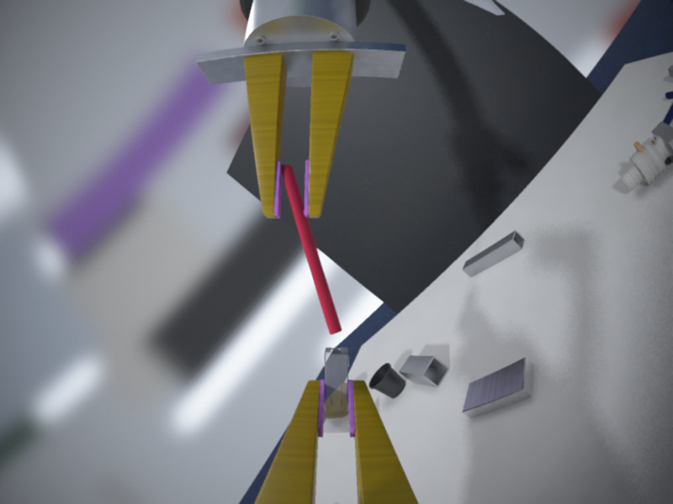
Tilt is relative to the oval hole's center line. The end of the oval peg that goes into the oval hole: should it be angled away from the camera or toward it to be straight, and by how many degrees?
Away from the camera, 6°

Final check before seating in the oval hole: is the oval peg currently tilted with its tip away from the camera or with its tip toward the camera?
It is tilted with its tip 6° toward the camera.

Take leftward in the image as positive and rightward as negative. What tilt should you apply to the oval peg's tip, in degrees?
17°

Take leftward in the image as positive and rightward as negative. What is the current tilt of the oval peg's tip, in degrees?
-17°

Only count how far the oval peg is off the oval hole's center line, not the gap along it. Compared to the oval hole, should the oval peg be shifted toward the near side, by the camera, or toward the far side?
Toward the near side, 3 mm.

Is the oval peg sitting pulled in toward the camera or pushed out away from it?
Pushed out away from the camera, 3 mm.
